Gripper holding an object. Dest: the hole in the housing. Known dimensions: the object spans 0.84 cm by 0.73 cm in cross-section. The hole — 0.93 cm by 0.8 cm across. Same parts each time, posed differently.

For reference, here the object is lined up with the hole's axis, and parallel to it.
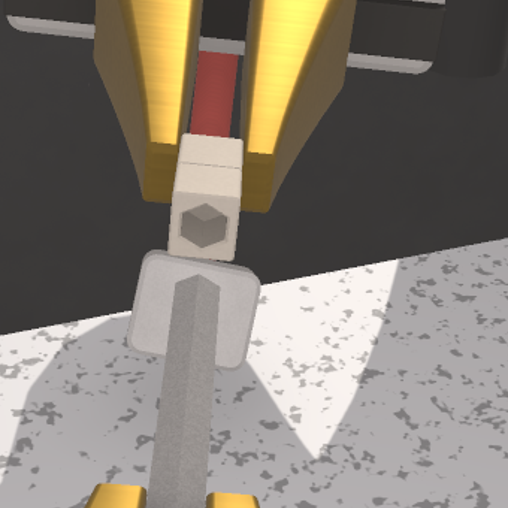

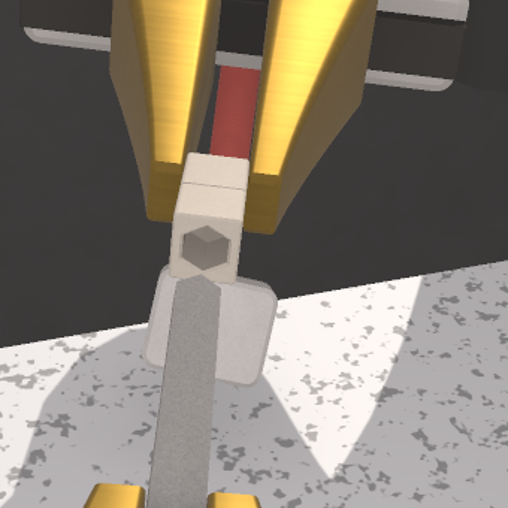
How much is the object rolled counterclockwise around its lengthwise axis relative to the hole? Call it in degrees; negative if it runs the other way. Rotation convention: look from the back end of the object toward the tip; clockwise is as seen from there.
-5
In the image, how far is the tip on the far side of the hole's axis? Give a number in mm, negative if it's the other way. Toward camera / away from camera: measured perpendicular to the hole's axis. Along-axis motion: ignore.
-1.5
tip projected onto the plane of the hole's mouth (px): (205, 243)

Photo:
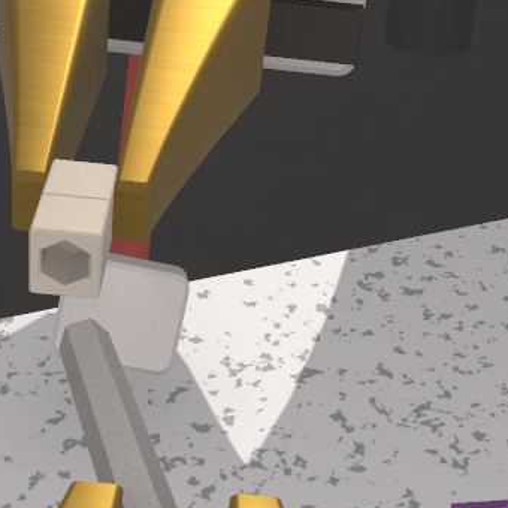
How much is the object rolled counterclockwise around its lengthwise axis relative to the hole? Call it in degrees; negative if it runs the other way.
-14
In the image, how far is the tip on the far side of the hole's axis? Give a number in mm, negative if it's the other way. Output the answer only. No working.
5.1
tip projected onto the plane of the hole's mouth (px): (93, 296)

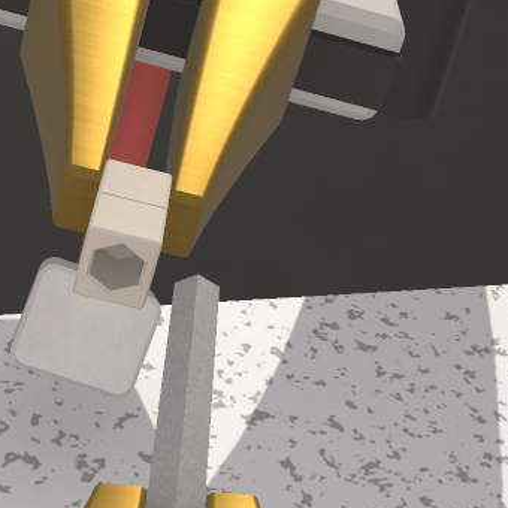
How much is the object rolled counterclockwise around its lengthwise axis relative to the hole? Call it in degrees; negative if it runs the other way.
10
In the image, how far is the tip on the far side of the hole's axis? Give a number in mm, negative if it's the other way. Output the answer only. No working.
1.9
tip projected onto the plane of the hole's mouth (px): (196, 291)

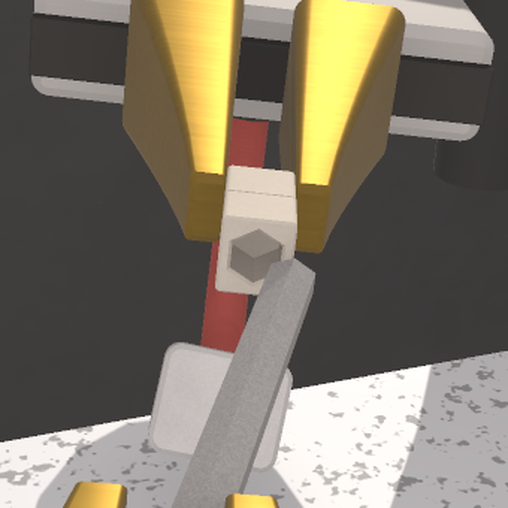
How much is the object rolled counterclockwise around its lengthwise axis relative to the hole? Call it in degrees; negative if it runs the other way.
0
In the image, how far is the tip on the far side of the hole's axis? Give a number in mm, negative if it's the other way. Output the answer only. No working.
2.4
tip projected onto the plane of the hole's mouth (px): (292, 271)

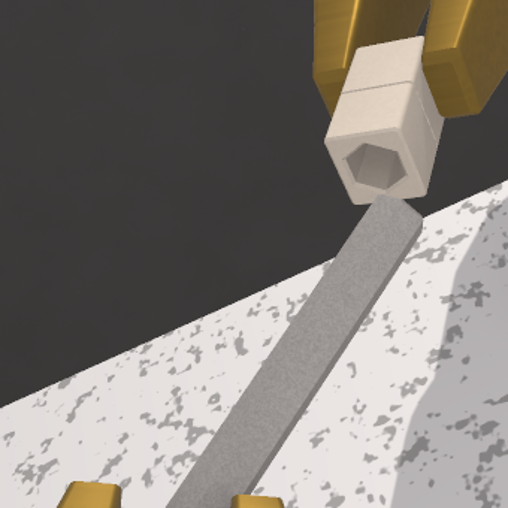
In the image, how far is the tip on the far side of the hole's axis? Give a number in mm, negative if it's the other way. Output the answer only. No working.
-3.0
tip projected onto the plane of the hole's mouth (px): (414, 164)
